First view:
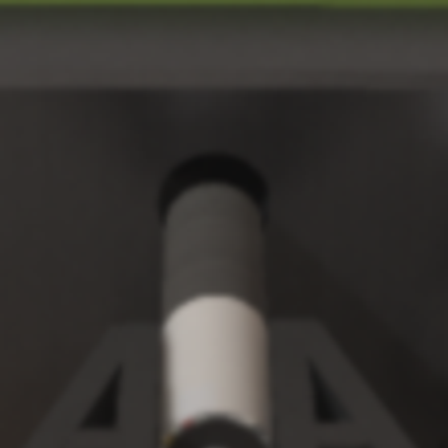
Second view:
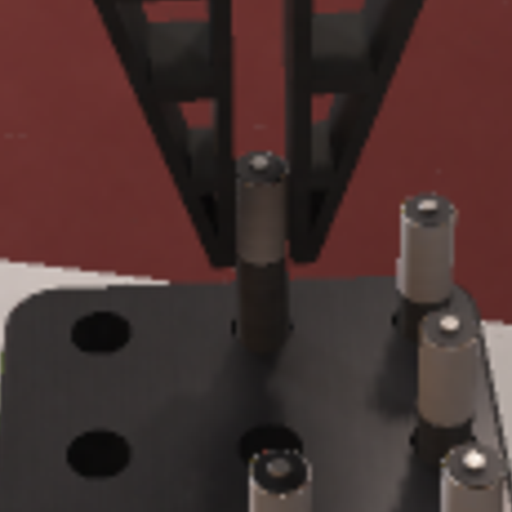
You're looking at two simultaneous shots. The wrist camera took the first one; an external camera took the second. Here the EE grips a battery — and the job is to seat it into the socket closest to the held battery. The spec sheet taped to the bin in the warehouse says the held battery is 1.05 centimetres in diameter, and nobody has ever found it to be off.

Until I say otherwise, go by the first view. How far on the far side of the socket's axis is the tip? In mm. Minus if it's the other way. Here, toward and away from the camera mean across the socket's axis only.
2.6
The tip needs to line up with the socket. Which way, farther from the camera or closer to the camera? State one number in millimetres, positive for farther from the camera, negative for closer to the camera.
-2.6
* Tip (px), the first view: [213, 225]
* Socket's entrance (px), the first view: [214, 203]
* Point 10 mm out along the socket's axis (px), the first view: [214, 248]
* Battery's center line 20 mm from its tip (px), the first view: [214, 321]
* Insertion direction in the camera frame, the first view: [-0.05, -0.30, 0.95]
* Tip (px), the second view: [262, 335]
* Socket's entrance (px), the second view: [262, 327]
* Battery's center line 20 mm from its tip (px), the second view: [261, 261]
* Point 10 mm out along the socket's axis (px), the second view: [261, 290]
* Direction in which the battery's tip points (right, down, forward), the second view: [0.04, 0.82, 0.57]
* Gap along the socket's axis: 0.2 mm
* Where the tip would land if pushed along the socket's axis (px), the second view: [262, 336]
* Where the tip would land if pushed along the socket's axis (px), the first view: [213, 224]
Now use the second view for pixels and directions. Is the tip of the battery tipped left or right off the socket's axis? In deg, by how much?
0 deg
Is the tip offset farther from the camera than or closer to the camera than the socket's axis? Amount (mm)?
2.6 mm closer
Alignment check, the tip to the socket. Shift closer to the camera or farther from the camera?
Farther
